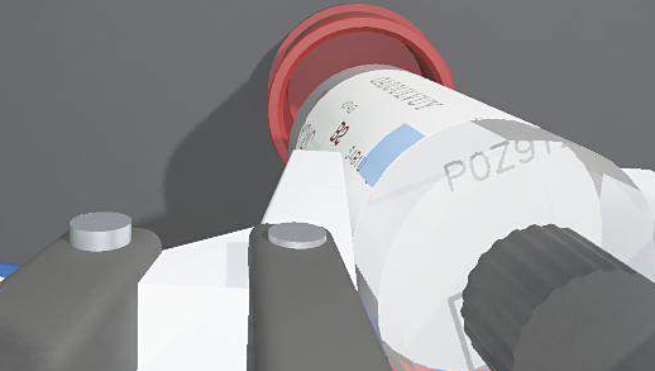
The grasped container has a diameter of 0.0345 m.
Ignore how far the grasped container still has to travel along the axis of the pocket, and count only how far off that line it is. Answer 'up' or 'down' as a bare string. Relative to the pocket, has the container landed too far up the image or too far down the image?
down
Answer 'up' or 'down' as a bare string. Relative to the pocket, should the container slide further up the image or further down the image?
up
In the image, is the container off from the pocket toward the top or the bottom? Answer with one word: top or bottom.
bottom
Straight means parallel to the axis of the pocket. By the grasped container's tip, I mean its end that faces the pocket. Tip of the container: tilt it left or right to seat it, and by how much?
Right by 11°
